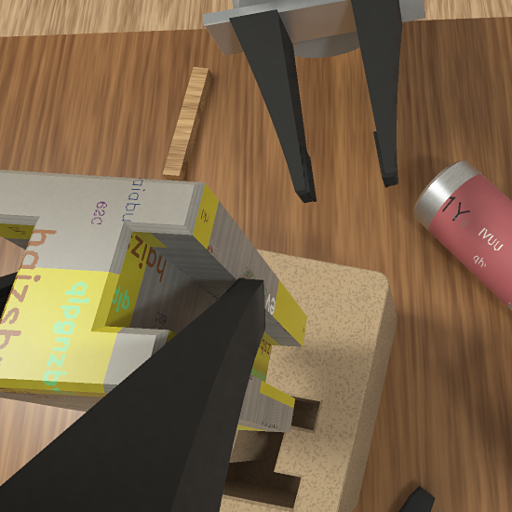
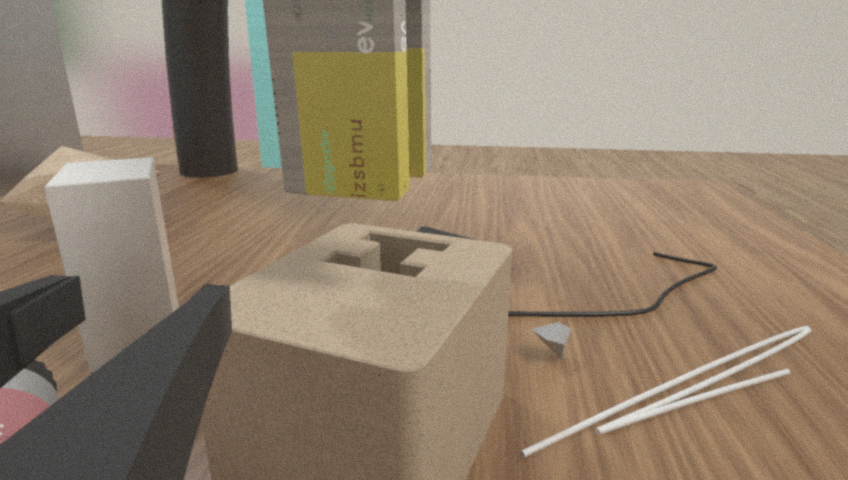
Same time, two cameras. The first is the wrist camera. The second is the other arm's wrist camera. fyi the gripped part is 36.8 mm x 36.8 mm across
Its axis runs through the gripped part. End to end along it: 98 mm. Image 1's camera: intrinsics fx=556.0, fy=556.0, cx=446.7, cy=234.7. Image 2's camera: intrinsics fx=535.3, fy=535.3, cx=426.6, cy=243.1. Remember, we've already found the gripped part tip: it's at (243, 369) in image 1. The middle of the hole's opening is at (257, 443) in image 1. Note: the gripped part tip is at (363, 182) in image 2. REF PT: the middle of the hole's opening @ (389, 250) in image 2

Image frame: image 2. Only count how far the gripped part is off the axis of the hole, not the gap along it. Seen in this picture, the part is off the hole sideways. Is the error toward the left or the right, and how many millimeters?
Toward the left, 9 mm
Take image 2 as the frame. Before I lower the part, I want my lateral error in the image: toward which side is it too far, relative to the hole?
The left.
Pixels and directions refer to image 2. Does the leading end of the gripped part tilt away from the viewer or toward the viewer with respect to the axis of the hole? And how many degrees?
Away, 2°
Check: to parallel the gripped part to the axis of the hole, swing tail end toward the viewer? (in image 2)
No
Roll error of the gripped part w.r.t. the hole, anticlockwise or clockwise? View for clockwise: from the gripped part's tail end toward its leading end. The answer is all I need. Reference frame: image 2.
Anticlockwise
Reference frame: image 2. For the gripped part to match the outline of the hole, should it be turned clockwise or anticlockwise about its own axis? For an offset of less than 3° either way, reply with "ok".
Clockwise
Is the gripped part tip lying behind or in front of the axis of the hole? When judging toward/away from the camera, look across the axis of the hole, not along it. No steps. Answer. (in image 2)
In front
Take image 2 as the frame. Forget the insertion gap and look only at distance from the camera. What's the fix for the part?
Move it away from the camera.
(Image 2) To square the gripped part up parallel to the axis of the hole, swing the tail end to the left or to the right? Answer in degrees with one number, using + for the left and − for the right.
-1
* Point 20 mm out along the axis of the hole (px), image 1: (240, 443)
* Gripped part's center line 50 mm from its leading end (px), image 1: (181, 336)
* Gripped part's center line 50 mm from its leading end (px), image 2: (353, 16)
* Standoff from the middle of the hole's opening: 32 mm
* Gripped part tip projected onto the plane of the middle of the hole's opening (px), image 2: (366, 272)
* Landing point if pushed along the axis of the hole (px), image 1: (269, 380)
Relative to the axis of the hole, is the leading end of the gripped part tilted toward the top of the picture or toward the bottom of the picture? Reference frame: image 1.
Down
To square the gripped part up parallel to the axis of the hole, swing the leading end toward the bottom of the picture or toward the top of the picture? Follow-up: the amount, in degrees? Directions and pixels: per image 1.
Up, 2°
